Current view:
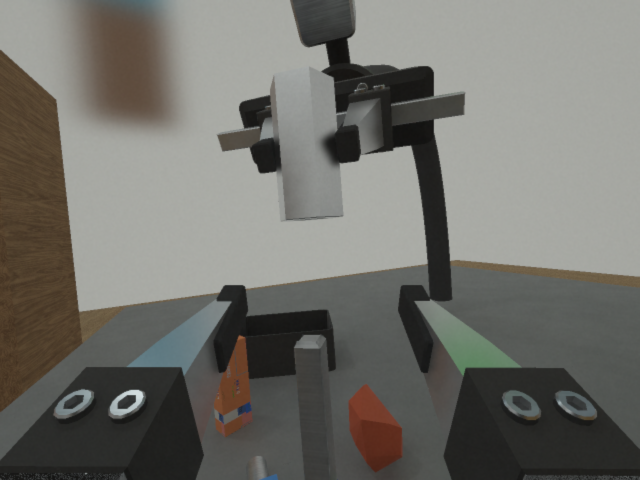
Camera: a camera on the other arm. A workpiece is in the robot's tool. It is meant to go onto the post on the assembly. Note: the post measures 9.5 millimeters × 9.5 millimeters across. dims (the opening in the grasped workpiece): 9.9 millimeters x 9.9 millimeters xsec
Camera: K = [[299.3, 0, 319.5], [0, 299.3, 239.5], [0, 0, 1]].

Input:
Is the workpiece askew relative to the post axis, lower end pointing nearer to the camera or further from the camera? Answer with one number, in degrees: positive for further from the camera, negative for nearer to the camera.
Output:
0
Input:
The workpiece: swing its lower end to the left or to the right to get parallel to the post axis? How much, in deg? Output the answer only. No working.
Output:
0°
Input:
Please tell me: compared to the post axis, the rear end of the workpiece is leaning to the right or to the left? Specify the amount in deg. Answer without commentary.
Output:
0°
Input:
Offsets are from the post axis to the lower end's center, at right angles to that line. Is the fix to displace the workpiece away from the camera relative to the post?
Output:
Yes
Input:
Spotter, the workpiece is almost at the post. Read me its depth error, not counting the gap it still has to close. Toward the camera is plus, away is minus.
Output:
+2.5 mm
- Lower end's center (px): (311, 219)
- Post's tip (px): (310, 337)
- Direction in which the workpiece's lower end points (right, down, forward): [0.08, 1.00, 0.04]
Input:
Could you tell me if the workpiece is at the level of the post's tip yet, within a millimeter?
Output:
No
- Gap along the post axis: 41.5 mm
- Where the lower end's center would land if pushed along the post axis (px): (320, 339)
